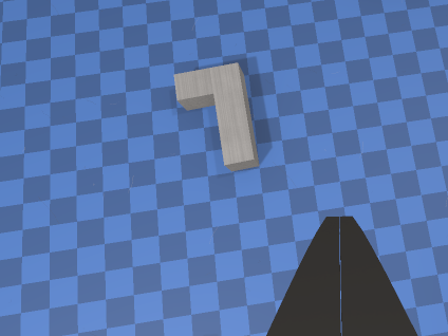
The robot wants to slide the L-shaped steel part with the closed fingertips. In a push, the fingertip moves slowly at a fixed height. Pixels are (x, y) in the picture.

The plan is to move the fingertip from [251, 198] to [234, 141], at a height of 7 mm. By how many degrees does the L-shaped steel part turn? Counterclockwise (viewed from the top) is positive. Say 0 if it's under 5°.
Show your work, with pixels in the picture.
In the picture, it goes mostly up.
The center of mass is at [225, 110].
The push's line passes through the center of mass.
Pushing up, through the center of mass, slides it with almost no turn.
Answer: 0
